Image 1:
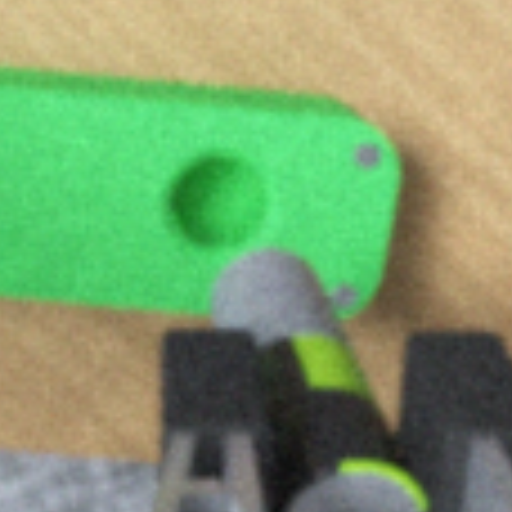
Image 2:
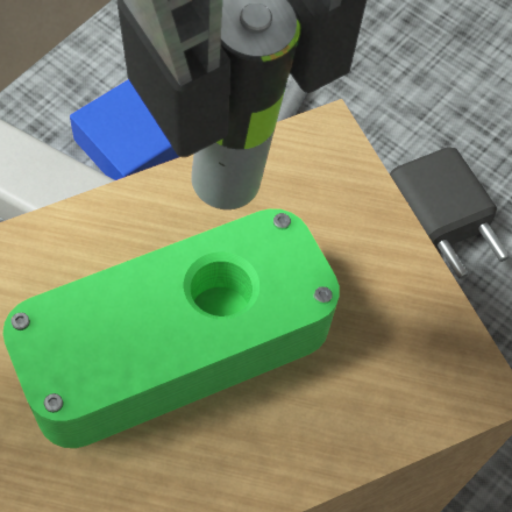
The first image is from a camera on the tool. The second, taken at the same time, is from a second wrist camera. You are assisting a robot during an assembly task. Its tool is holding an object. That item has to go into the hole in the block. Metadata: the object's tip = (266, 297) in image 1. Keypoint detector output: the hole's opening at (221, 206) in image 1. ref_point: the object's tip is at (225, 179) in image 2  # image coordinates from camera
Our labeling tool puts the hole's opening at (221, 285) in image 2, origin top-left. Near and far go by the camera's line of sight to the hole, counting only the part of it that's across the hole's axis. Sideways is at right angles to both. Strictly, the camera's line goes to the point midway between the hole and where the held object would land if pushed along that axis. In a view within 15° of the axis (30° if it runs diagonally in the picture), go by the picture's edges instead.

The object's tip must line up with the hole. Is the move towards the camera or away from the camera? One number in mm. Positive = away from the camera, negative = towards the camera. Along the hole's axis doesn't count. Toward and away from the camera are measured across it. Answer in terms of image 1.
0.4

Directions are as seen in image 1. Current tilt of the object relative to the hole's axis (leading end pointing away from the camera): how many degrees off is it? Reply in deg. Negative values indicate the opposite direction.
-6

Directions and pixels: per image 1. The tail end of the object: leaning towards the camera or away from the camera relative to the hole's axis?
Away
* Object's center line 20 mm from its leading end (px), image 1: (294, 374)
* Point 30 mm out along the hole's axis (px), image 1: (248, 264)
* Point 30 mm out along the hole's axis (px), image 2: (224, 220)
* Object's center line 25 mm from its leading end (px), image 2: (238, 111)
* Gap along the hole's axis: 45.1 mm
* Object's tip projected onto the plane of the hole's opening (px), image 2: (220, 283)
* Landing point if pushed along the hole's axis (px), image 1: (221, 203)
